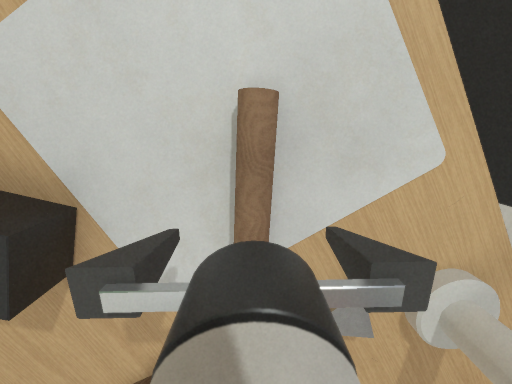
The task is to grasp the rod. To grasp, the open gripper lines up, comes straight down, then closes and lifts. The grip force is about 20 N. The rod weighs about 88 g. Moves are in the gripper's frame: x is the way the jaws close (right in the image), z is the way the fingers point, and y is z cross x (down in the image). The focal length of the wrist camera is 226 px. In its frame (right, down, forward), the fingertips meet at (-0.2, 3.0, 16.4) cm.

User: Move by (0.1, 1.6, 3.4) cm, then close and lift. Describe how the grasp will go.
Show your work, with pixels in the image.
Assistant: Open fingertips: (193, 234) and (313, 232)
Their height above the table: 3.1 cm
Way in: clear.
The fingers overlap it by 0.3 cm from their tips.
They meet a corner or a slope.
That's too steep for friction to hold.
Answer: It slips out of the fingers as they lift.
